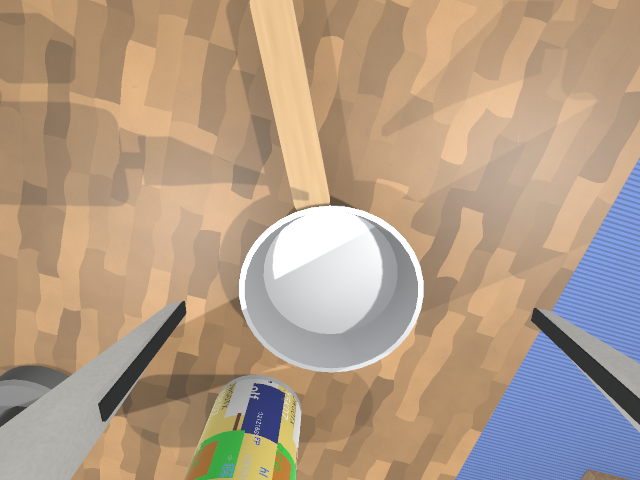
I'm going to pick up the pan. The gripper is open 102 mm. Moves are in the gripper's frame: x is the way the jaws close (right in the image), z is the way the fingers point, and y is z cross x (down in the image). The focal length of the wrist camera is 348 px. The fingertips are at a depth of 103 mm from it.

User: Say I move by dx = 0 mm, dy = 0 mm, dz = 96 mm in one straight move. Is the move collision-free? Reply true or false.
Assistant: true

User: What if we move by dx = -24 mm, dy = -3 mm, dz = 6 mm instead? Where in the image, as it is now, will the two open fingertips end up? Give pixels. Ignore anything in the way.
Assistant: [116, 286] and [444, 293]

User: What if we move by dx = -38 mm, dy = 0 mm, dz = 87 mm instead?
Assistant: [177, 224] and [367, 228]
